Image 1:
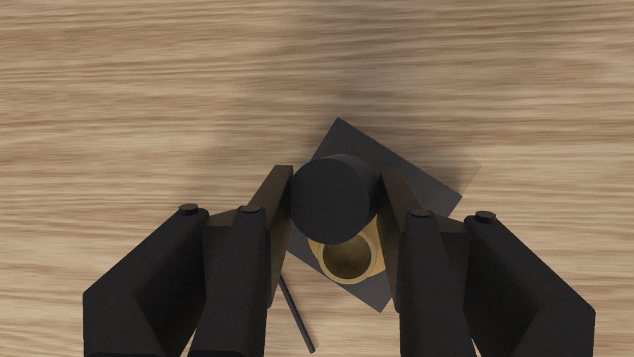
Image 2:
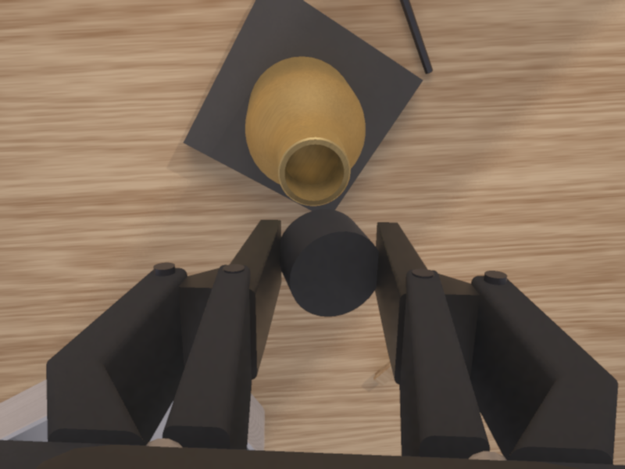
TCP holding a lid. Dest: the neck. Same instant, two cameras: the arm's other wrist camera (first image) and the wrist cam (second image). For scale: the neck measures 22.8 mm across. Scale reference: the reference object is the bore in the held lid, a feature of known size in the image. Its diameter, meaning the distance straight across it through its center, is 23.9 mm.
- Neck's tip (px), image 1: (346, 255)
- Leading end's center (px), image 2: (319, 249)
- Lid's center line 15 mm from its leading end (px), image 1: (329, 200)
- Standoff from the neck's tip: 5.1 mm
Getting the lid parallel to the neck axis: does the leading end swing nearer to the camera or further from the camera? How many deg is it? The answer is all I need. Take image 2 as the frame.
0°
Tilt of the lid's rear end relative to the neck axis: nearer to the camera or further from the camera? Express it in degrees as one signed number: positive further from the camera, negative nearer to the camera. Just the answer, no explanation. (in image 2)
0
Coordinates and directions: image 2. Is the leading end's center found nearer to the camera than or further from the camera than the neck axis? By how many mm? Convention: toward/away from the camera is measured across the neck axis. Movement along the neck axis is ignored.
Further, 24.4 mm
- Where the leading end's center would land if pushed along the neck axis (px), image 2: (318, 242)
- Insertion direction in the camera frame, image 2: [-0.06, -0.46, 0.89]
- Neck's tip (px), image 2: (314, 173)
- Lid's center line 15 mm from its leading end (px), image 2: (334, 271)
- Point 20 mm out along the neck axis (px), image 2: (319, 198)
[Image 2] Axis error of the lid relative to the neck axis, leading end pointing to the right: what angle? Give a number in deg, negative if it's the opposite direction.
-12
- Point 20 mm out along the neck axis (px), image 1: (341, 271)
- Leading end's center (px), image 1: (342, 193)
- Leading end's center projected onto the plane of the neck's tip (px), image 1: (344, 191)
